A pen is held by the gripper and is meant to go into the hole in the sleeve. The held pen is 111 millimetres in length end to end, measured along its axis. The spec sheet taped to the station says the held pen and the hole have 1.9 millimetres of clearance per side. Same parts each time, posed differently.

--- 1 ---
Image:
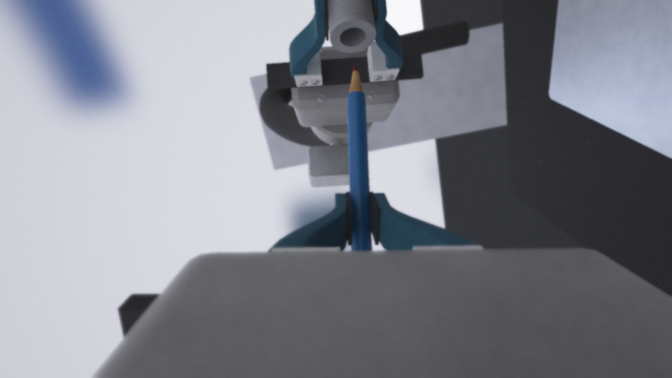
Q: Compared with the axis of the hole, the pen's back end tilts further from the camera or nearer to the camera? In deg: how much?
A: 0°

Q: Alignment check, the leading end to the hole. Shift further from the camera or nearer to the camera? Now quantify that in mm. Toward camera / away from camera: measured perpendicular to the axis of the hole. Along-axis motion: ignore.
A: Nearer, 4.6 mm

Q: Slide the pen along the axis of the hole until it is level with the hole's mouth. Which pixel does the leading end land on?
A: (353, 44)

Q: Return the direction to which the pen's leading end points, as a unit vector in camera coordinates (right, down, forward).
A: [-0.01, -0.95, 0.31]

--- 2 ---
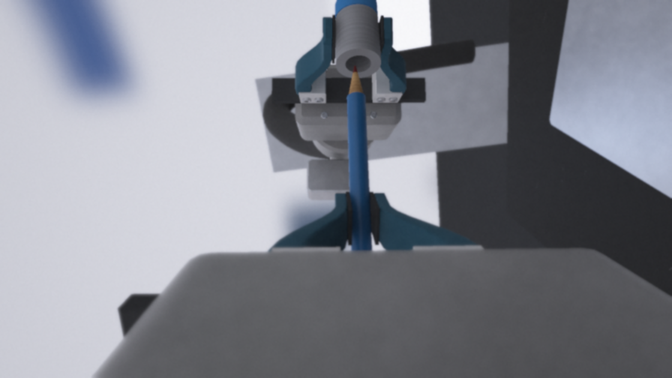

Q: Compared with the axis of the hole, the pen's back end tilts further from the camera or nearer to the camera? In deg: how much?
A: 0°

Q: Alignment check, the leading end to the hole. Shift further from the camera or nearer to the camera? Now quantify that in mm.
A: Further, 1.0 mm

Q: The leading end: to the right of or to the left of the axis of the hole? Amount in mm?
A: Left, 1.5 mm

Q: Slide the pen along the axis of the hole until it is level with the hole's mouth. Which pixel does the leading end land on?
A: (355, 63)

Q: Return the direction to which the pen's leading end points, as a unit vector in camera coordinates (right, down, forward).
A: [-0.01, -0.95, 0.33]

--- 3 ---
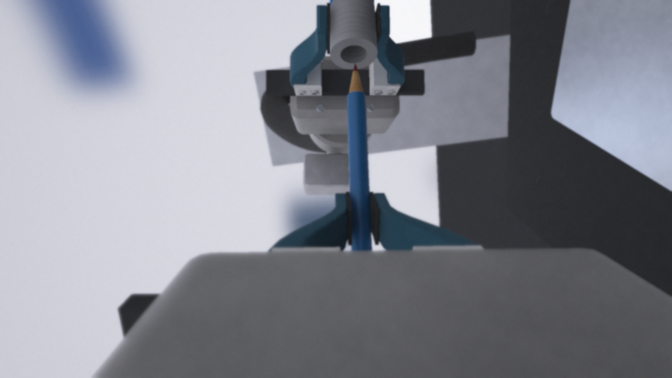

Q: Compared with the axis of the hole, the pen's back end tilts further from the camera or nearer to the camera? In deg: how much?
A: 0°

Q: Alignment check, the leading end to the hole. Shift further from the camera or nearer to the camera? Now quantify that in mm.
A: Nearer, 5.1 mm

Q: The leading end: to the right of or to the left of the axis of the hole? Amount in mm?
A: Right, 0.6 mm

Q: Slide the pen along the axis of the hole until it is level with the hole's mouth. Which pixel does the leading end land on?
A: (355, 61)

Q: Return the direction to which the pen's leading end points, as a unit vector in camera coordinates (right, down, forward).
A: [-0.01, -0.95, 0.31]
